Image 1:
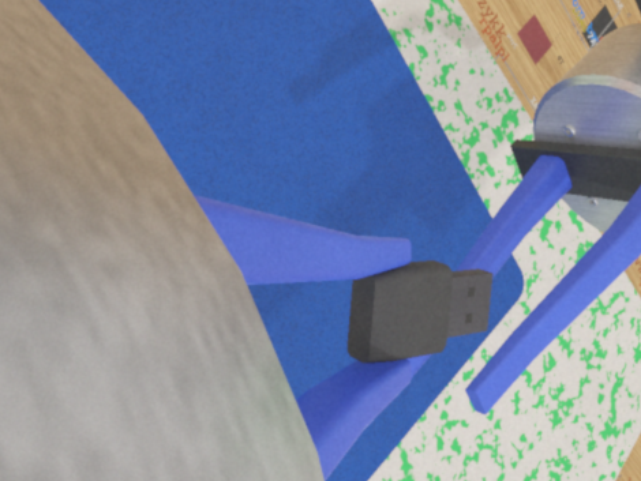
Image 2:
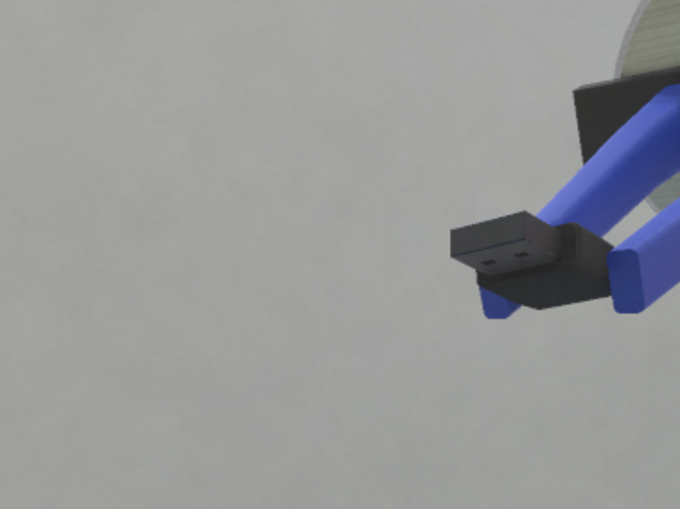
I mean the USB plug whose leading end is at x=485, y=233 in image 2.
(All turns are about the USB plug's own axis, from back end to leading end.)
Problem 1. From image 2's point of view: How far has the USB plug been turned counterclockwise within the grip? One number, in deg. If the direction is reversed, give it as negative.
8
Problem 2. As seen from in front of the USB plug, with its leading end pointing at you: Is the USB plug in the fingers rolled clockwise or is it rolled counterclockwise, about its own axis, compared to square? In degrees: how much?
8° counterclockwise
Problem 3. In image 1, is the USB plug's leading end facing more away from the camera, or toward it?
Away
